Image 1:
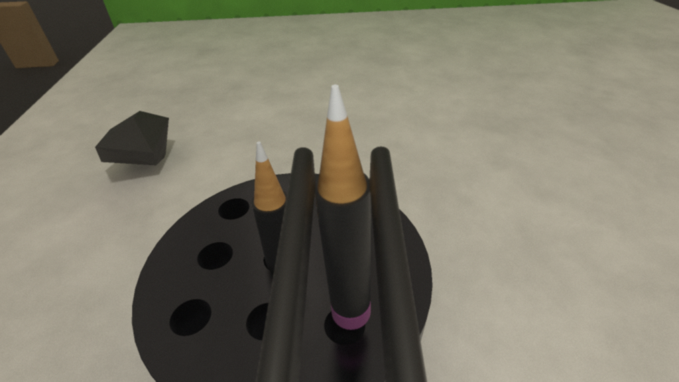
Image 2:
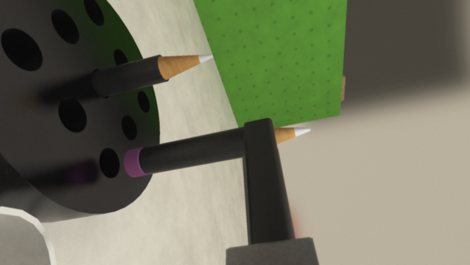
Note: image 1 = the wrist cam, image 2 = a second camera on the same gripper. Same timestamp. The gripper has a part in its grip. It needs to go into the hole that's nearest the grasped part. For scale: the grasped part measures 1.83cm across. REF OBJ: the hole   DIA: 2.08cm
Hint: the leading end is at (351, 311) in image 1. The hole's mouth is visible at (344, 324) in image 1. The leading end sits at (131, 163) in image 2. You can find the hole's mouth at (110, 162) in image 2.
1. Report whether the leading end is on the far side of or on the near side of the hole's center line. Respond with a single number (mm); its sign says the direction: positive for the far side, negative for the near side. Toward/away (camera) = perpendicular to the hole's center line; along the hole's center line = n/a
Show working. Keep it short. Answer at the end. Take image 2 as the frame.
Image 2: leading end at (131, 163), hole at (110, 162)
Image 1: leading end at (351, 311), hole at (344, 324)
Let g be the gap along the axis, d the offset away from image 2's camera, and s the offset downward in image 2
s ≈ 3.3 mm
In image 2 it looks 12.5 mm out along the axis: 0.81 g + 0.58 d - 0.01 s = 12.5
In image 1 it looks 3.2 mm across the axis (right is positive): 0.68 d + 0.73 s = 3.2
Solving: g = 14.6 mm, d = 1.2 mm
So: 1.2

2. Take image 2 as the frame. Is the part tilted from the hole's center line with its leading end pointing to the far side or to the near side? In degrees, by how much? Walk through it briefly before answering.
If it were straight, the part would be seen about 58° from end-on
It's seen about 55° from end-on
Its rear end leans 58 - 55 = 3° to the near side, so its leading end points to the far side
So: 3° to the far side
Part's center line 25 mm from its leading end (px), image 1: (349, 283)
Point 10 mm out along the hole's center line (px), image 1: (344, 314)
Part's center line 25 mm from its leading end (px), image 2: (165, 157)
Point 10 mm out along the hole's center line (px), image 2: (123, 160)
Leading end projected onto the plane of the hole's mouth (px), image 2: (112, 167)
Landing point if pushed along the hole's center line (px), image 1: (351, 327)

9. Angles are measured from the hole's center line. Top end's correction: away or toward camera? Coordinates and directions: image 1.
away
